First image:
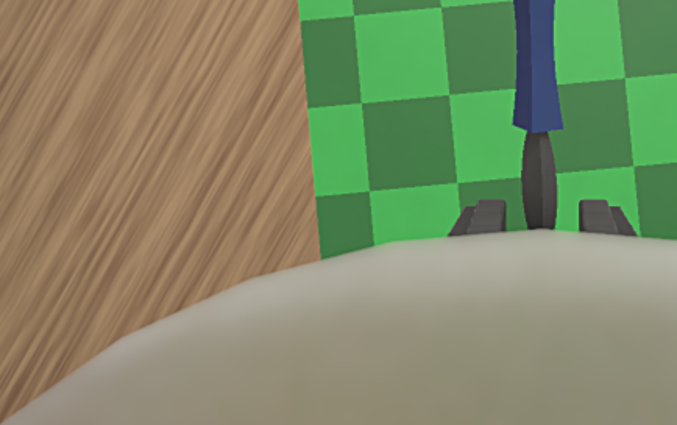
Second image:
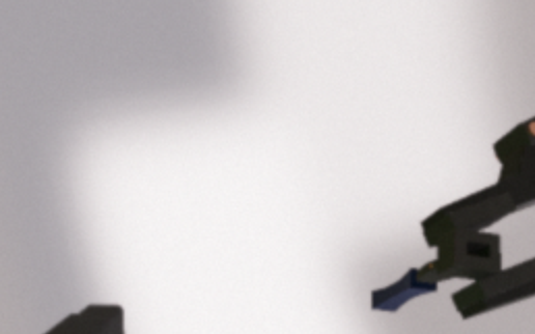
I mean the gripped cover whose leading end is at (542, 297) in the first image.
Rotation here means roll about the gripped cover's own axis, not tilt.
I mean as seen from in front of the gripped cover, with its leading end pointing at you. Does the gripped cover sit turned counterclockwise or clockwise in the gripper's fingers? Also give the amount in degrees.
26° clockwise
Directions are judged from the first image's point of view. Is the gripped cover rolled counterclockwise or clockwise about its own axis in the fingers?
Counterclockwise
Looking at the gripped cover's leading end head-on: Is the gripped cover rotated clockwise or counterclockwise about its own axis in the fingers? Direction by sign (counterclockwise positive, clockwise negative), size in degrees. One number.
-26
